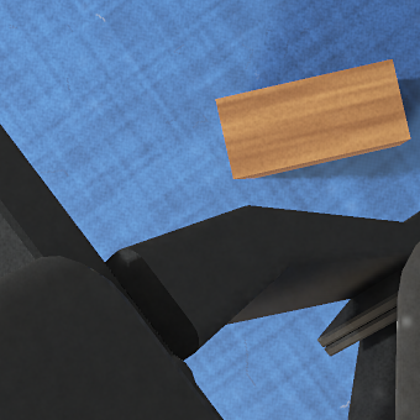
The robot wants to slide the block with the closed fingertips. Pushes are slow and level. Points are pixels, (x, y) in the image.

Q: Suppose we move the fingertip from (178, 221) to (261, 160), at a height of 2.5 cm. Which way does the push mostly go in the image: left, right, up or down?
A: right

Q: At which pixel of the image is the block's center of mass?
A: (316, 124)

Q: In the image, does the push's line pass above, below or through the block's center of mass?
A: Through it

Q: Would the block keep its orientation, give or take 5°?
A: Yes.
